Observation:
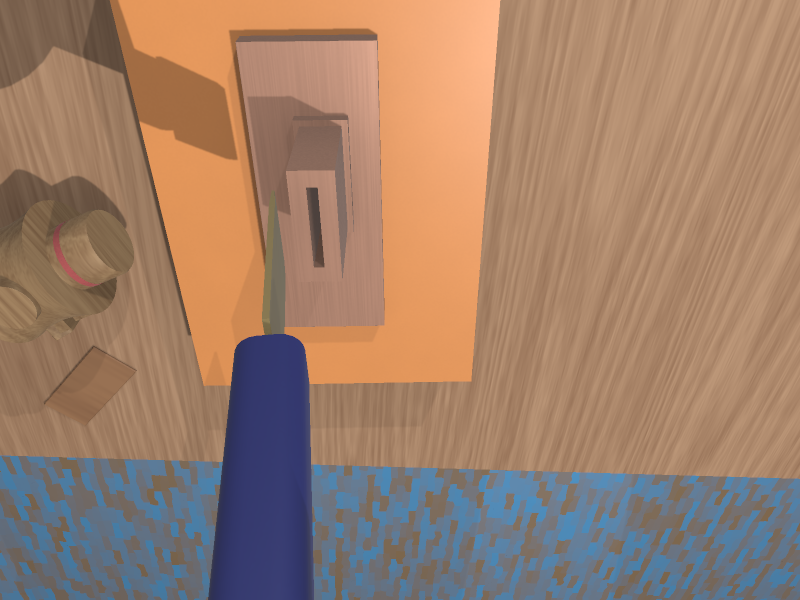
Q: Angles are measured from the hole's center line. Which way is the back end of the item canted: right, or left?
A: It's canted right.

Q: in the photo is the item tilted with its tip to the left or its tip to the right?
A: left

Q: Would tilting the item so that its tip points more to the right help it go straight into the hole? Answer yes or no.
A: yes

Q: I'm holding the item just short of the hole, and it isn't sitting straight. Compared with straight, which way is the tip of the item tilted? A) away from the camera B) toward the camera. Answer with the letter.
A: B

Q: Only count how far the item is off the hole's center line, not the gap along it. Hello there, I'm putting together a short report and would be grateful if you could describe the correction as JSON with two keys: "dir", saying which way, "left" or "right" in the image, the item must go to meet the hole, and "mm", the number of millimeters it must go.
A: {"dir": "right", "mm": 10}

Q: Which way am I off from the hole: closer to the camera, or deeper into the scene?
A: Closer to the camera.

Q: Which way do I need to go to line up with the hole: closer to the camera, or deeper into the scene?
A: Deeper into the scene.
